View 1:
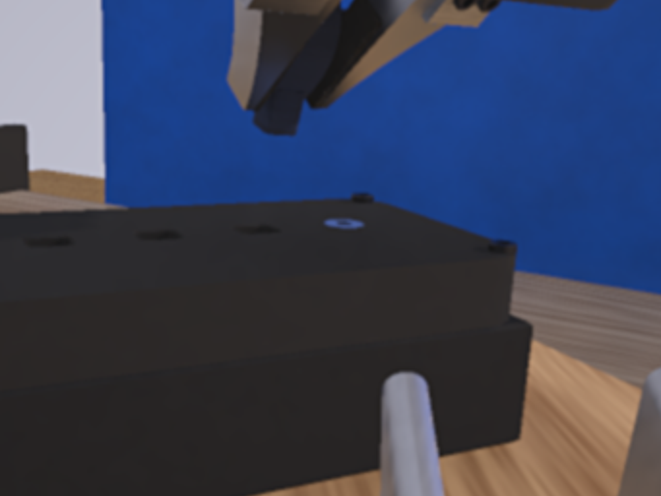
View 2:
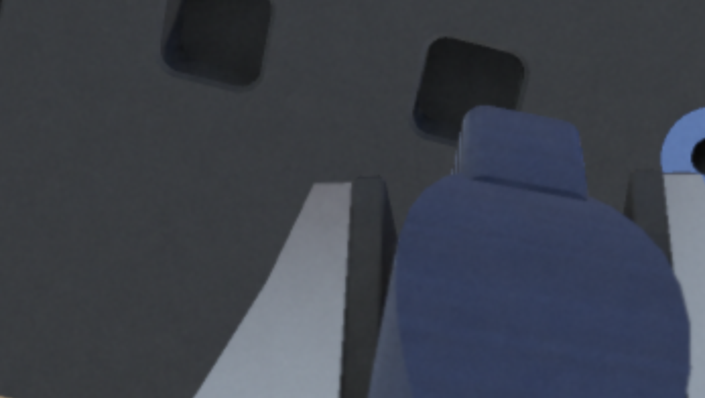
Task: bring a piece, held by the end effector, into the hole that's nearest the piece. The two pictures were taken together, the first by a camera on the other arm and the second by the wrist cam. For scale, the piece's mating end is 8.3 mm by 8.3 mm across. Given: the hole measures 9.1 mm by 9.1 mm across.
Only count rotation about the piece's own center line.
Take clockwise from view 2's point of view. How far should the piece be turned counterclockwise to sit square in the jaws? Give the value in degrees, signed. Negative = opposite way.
14
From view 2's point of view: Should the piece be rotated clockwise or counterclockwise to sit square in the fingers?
counterclockwise
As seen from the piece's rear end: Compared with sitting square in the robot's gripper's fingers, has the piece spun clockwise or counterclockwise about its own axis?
clockwise
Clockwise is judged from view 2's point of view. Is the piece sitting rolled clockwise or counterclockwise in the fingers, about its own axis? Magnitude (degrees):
clockwise, 14°
